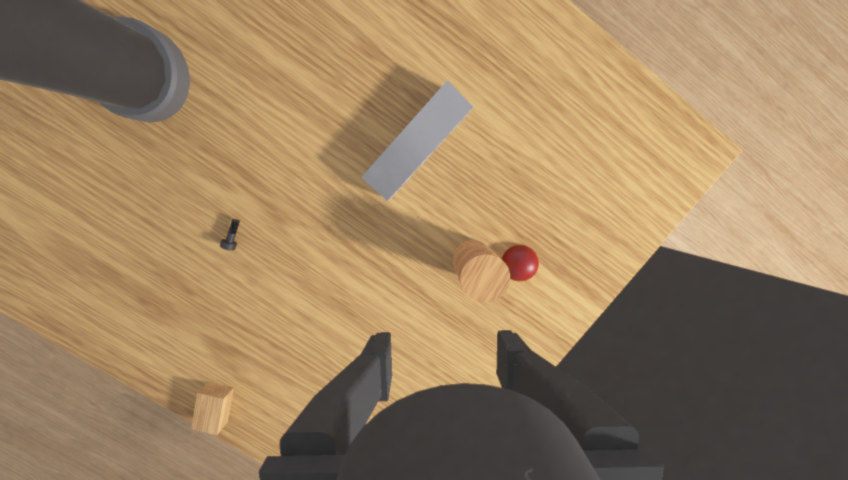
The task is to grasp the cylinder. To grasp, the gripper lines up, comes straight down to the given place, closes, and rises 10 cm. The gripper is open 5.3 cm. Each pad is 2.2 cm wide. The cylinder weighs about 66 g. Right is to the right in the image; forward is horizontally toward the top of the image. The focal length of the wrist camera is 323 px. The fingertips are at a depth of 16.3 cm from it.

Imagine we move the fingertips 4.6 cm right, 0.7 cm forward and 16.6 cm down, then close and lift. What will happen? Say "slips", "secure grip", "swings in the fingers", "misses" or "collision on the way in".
secure grip
